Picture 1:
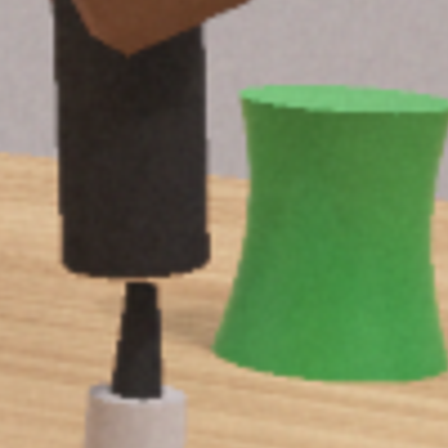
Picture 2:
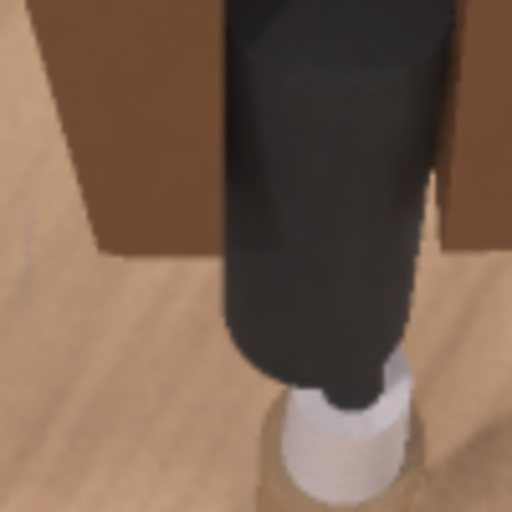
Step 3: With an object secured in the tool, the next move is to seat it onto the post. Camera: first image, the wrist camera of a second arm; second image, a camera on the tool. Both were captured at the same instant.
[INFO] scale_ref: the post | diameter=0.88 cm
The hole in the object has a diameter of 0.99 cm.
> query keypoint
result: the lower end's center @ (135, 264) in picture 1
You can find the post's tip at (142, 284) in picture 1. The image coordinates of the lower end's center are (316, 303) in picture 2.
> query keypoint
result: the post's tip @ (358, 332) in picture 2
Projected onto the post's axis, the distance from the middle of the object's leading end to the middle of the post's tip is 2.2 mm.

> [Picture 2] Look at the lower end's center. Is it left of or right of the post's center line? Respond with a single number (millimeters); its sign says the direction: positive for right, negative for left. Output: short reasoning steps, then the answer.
Lower end at (316, 303), post at (358, 332)
Gap along the axis ≈ 2.2 mm
Pushed straight on, it lands at (315, 315)
Its miss has a component of 45.1 px left
Scale that way ≈ 15.86 px/mm
Offset = 45.1 / 15.86 = 2.8 mm
=> -2.8

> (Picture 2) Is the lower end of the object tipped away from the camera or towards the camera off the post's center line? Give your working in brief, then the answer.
If it were straight, the object would be seen about 21° from end-on
It's seen about 25° from end-on
Its top leans 25 - 21 = 4° away from the camera, so its lower end points towards the camera
=> Towards

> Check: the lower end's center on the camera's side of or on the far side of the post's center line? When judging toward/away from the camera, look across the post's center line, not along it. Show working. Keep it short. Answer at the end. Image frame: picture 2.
Picture 2: lower end at (316, 303), post at (358, 332)
Picture 1: lower end at (135, 264), post at (142, 284)
Let g be the gap along the axis, d the offset away from picture 2's camera, and s the offset to the right in picture 2
s ≈ -2.8 mm
In picture 2 it looks 1.4 mm out along the axis: 0.35 g + 0.94 d + 0.02 s = 1.4
In picture 1 it looks 1.5 mm out along the axis: 0.98 g - 0.01 d + 0.19 s = 1.5
Solving: g = 2.1 mm, d = 0.8 mm
=> Far side

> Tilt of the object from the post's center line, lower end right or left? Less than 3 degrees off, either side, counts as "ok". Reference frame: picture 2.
ok
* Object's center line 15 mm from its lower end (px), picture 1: (130, 77)
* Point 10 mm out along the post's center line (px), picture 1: (149, 162)
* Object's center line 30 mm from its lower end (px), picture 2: (334, 44)
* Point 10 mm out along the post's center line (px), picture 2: (366, 273)
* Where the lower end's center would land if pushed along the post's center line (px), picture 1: (134, 291)

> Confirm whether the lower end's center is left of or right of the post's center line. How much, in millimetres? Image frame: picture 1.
Left, 0.6 mm
